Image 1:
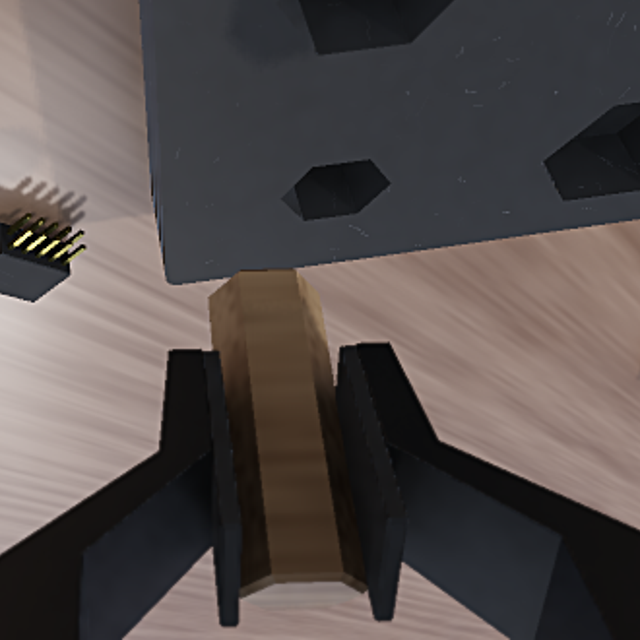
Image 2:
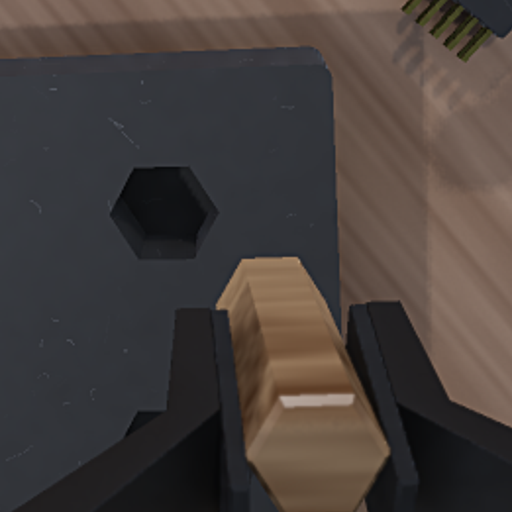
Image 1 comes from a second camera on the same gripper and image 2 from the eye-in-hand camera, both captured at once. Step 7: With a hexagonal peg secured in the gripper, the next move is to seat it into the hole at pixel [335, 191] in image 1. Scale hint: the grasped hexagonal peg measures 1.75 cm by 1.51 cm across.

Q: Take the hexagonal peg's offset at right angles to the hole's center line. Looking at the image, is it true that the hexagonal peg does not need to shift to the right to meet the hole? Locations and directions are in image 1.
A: No
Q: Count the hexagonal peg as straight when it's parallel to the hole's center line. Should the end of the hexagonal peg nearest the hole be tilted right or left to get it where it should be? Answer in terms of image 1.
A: left
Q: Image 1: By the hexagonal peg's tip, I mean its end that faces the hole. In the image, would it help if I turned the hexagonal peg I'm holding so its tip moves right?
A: No
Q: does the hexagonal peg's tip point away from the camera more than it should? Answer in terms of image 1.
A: yes
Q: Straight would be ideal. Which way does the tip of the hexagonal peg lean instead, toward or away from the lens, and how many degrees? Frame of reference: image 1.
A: Away from the lens, 3°
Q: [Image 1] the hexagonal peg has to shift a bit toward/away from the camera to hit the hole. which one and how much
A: away, 11.8 mm
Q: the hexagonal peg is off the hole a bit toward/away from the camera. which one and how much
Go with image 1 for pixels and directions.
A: toward, 11.8 mm
